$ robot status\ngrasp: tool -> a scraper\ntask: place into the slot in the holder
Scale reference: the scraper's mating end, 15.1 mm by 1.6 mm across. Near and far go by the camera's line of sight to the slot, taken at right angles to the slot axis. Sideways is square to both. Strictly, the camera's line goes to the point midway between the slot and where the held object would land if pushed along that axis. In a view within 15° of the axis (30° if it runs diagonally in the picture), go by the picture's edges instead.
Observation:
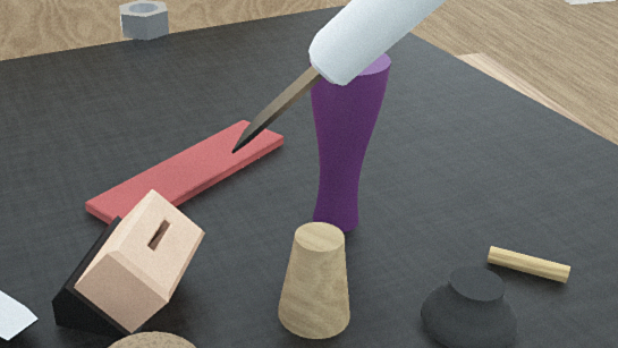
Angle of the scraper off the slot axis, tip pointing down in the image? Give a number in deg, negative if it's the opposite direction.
-2

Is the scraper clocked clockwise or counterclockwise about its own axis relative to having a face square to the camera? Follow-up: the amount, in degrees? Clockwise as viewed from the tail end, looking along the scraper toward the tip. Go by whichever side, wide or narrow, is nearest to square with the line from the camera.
counterclockwise, 11°

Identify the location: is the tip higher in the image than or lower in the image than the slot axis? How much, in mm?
higher, 3.6 mm

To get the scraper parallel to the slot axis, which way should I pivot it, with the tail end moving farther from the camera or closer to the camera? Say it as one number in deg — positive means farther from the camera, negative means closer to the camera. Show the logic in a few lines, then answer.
If it were straight, the scraper would be seen about 58° from end-on
It's seen about 53° from end-on
Its tail end leans 58 - 53 = 5° closer to the camera, so its tip points farther from the camera
=> 5

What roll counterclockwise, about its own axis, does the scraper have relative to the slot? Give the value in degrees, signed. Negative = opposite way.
1
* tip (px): (238, 141)
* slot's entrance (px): (160, 233)
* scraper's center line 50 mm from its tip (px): (353, 39)
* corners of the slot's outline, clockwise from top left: (165, 218), (171, 223), (154, 250), (148, 245)
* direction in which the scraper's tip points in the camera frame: [-0.58, 0.49, 0.64]
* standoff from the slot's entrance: 49.6 mm
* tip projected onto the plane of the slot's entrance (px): (152, 226)
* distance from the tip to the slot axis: 3.6 mm
